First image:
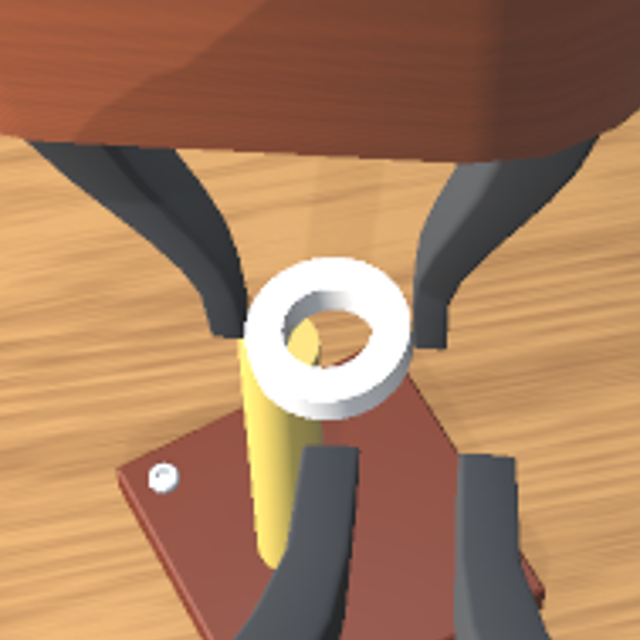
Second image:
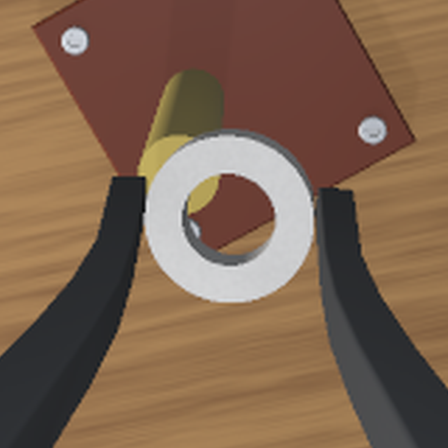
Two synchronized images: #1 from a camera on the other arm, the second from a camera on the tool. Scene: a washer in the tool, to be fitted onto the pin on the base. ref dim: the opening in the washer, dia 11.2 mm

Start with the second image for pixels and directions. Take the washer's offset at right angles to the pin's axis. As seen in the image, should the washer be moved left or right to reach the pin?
Left
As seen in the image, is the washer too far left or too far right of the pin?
Too far right
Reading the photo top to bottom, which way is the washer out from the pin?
Toward the bottom
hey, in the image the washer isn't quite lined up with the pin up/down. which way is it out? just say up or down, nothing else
down
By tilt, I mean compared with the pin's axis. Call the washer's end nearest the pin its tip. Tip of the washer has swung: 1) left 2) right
2
